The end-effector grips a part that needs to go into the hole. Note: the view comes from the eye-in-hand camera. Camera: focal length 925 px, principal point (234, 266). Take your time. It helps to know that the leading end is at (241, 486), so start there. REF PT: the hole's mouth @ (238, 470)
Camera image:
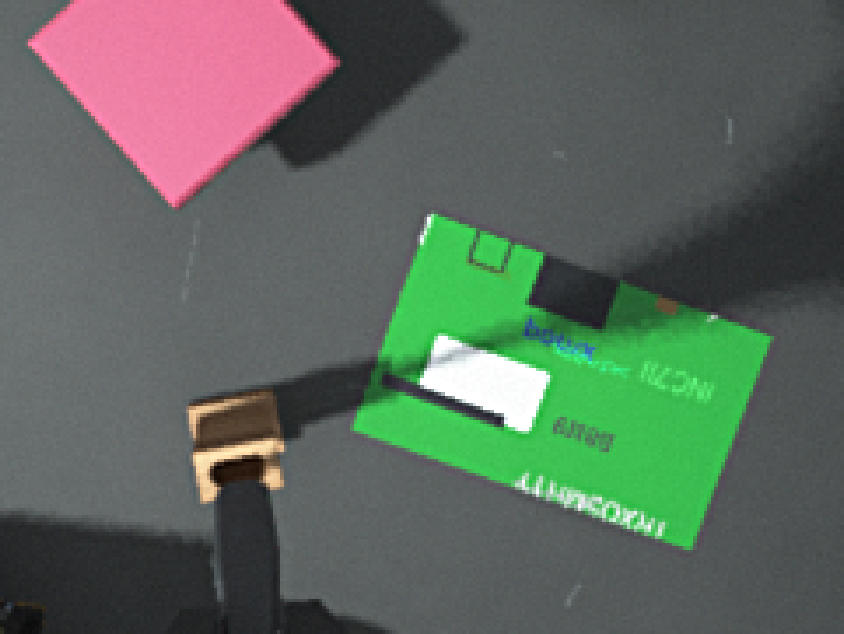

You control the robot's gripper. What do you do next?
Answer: It's lined up and straight, so push it straight in.
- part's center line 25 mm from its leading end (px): (244, 532)
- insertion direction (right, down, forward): [-0.01, -0.04, 1.00]
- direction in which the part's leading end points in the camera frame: [-0.01, -0.04, 1.00]
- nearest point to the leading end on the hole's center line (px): (239, 484)
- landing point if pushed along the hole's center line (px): (240, 473)
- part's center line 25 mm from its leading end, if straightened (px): (244, 532)
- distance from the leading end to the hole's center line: 0.001 m
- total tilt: 0 degrees
